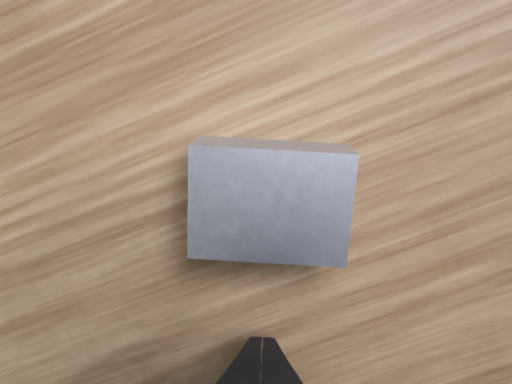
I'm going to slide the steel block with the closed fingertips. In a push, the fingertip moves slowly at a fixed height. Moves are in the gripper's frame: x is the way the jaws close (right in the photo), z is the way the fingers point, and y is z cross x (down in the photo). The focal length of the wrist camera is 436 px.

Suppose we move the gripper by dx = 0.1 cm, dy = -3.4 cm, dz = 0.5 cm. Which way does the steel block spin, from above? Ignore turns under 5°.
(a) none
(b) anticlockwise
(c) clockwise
a

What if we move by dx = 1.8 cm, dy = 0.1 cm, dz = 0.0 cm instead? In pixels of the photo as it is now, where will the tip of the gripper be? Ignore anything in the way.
(323, 349)
